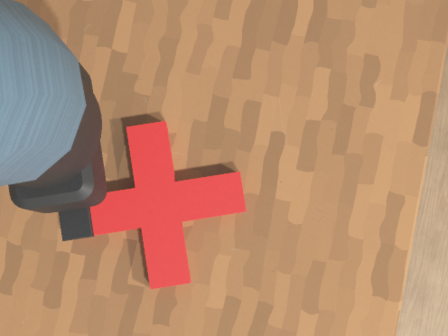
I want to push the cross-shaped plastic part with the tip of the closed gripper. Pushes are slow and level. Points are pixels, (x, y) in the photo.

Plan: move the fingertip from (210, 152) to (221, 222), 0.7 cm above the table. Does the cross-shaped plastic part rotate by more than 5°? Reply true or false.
true
